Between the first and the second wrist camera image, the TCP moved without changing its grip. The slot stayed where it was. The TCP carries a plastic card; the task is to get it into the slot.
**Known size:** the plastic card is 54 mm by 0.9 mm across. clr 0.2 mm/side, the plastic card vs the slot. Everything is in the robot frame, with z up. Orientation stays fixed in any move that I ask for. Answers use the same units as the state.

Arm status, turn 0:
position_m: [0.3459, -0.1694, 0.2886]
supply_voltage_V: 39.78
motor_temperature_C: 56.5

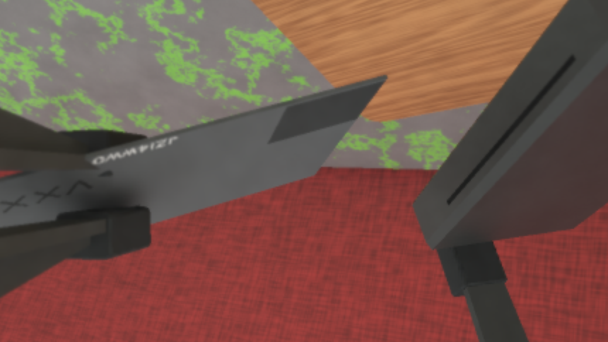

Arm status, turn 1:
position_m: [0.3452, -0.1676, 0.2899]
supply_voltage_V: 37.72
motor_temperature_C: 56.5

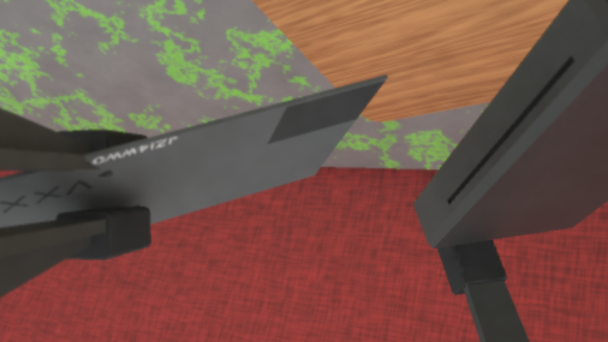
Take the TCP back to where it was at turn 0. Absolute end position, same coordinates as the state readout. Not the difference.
[0.3459, -0.1694, 0.2886]
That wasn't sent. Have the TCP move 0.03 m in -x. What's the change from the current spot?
[-0.0300, 0.0000, 0.0000]
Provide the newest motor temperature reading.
56.5 C
